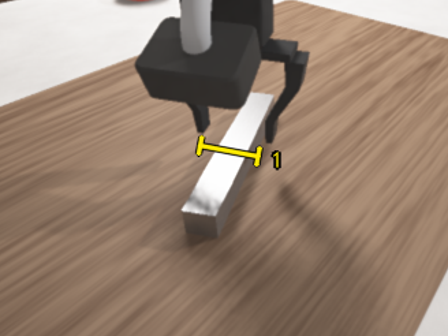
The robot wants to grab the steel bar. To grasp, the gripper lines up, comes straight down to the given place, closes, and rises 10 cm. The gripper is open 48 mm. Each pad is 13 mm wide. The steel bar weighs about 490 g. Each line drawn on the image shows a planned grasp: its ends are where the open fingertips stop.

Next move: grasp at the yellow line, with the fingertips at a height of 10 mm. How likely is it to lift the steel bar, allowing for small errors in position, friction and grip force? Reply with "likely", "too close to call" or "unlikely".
likely
